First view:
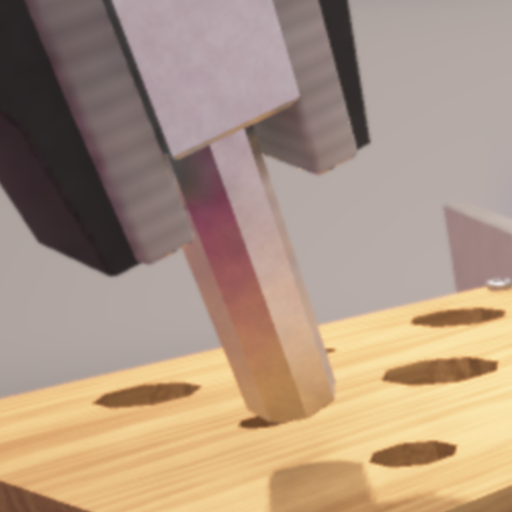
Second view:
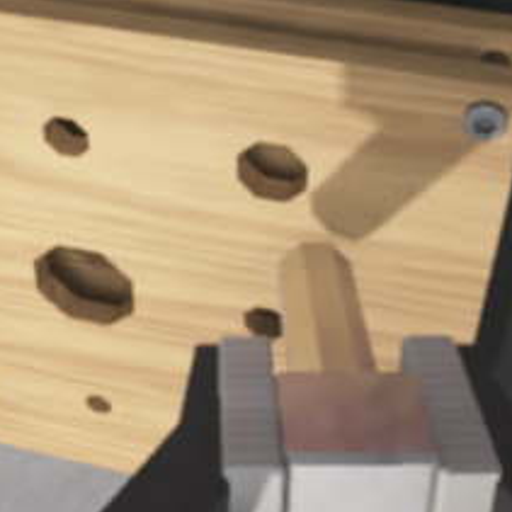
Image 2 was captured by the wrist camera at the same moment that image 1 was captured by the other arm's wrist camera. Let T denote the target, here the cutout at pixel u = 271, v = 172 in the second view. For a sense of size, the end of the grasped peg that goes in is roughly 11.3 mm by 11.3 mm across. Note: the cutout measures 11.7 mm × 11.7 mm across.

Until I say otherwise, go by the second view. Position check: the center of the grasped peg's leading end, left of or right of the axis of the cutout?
right

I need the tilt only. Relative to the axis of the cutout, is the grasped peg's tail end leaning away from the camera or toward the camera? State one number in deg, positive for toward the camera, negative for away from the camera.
17

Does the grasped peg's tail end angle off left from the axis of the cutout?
no

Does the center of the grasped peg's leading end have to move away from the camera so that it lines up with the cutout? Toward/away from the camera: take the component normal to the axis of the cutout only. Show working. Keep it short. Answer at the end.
The second view: tip at (313, 270), cutout at (271, 172)
The first view: tip at (294, 400), cutout at (413, 453)
Let g be the gap along the axis, d the offset away from the second view's camera, and s the offset to the right in the second view
s ≈ 11.2 mm
In the second view it looks 12.2 mm out along the axis: 0.65 g + 0.76 d - 0.04 s = 12.2
In the first view it looks 9.1 mm out along the axis: 0.96 g + 0.25 d - 0.12 s = 9.1
Solving: g = 8.4 mm, d = 9.4 mm
Answer: no
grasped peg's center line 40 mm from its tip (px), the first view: (184, 98)
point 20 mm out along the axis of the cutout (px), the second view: (239, 256)
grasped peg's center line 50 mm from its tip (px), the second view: (352, 484)
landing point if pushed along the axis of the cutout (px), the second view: (323, 236)
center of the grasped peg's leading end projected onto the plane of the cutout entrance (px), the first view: (307, 459)

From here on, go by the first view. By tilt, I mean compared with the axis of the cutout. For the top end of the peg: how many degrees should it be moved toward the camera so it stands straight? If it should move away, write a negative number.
-21°

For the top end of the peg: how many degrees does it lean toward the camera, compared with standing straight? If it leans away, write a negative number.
+21°
